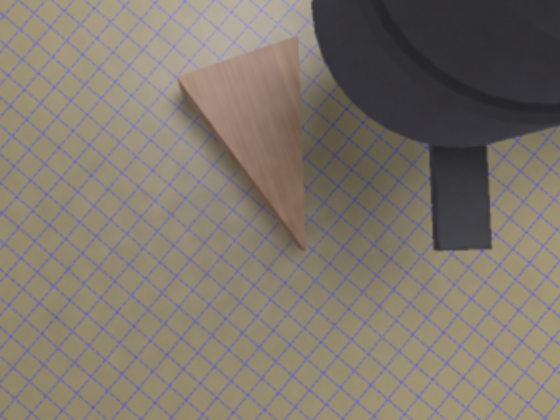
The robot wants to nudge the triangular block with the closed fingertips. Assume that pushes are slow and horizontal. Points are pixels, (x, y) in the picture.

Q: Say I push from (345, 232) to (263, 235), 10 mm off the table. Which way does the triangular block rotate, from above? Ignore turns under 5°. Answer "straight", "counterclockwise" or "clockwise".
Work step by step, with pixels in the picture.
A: In the picture, it goes mostly left.
The center of mass is at (258, 124).
The push's line passes below the center of mass.
Pushing left, below the center of mass, turns it clockwise.
Answer: clockwise
